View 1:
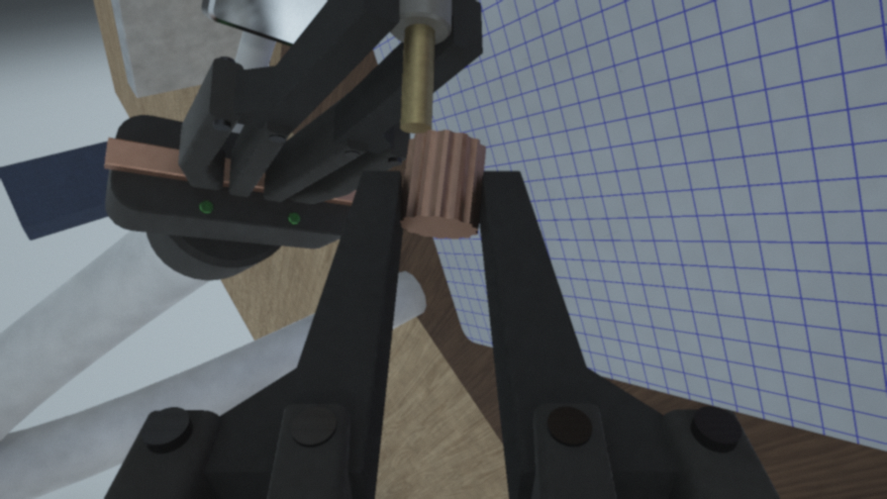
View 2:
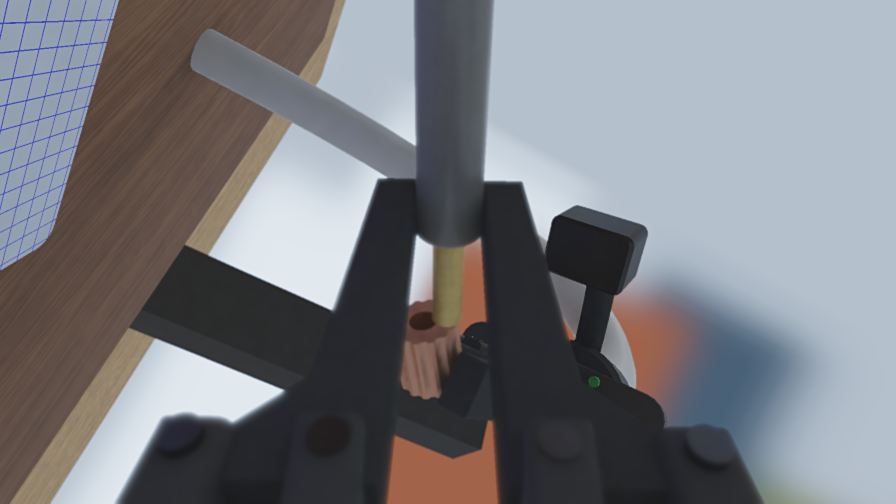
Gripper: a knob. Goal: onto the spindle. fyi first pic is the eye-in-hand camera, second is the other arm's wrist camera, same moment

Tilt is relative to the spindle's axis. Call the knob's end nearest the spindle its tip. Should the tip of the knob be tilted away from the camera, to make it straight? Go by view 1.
No
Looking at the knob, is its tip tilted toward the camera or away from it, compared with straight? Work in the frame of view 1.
away
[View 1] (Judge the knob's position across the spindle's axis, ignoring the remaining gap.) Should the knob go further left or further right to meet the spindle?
left
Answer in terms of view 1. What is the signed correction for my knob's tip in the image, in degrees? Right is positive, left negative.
-5°
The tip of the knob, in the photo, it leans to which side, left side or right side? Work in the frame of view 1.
right
